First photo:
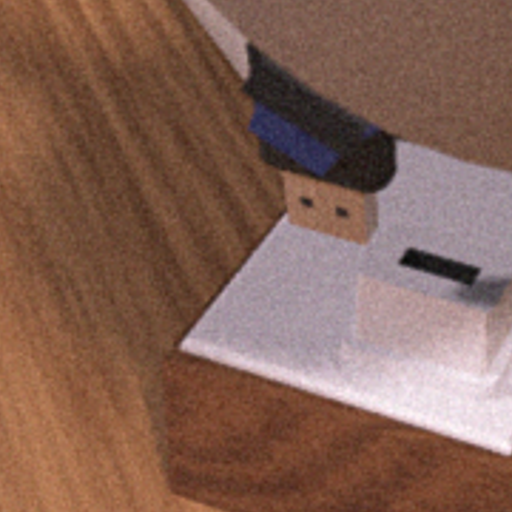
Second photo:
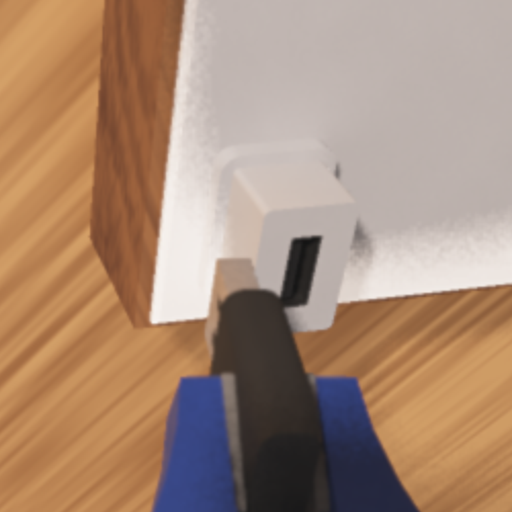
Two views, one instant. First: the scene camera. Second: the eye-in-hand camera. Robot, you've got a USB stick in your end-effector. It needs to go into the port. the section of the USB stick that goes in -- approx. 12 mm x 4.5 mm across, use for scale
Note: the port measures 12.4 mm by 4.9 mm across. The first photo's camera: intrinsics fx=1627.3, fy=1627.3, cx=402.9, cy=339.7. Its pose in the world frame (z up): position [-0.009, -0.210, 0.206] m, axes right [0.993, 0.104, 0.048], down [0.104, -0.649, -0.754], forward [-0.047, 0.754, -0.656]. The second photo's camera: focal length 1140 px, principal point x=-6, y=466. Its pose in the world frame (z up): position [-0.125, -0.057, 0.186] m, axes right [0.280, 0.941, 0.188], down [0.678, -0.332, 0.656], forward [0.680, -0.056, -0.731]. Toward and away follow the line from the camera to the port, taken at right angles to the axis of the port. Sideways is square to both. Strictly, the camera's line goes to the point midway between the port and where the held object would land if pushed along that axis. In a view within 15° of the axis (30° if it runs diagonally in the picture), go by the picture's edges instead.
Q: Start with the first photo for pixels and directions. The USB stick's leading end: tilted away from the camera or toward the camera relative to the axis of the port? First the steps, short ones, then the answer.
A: Leading end at x=333, y=224
10 mm back along its center line: x=329, y=174
If it were straight, that would be at x=335, y=165
The difference has a component of 7.5 px toward the camera
At about 4.28 px/mm, that's 7.5 / 4.28 = 1.8 mm
Its tail end leans asin(1.8 / 10) = 10° that way, so its leading end points away from the camera
Final answer: away
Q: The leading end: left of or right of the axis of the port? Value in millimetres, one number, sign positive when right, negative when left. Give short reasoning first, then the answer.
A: Leading end at x=333, y=224, port at x=439, y=266
Gap along the axis ≈ 17.7 mm
Pushed straight in, it lands at x=331, y=321
Its miss has a component of 105.1 px left
Scale that way ≈ 6.66 px/mm
Offset = 105.1 / 6.66 = 15.8 mm
Final answer: -15.8
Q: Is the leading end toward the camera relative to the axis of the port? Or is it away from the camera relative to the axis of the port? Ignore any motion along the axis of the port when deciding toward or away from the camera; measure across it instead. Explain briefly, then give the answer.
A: The first photo: leading end at x=333, y=224, port at x=439, y=266
The second photo: leading end at x=227, y=296, port at x=299, y=272
Let g be the gap along the axis, d the offset away from the first photo's camera, and s the offset to the right in the first photo
s ≈ -15.8 mm
In the first photo it looks 4.6 mm out along the axis: 0.78 g + 0.62 d + 0.02 s = 4.6
In the second photo it looks -9.1 mm across the axis (right is positive): 0.96 d - 0.29 s = -9.1
Solving: g = 17.6 mm, d = -14.3 mm
Final answer: toward
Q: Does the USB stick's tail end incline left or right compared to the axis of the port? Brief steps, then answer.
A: Leading end at x=333, y=224
10 mm back along its center line: x=329, y=174
If it were straight, that would be at x=335, y=165
The difference has a component of 5.0 px left
At about 7.4 px/mm, that's 5.0 / 7.4 = 0.7 mm
Its tail end leans asin(0.7 / 10) = 4° that way, so its leading end points right
Final answer: left
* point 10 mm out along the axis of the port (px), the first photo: x=443, y=213
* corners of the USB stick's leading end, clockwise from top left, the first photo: x=301, y=202, x=379, y=225, x=366, y=247, x=288, y=224
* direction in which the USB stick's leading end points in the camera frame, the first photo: [0.02, 0.63, 0.78]
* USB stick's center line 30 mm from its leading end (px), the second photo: x=268, y=447
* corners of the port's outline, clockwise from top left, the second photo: x=291, y=238, x=323, y=234, x=307, y=305, x=277, y=309
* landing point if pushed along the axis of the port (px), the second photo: x=184, y=228
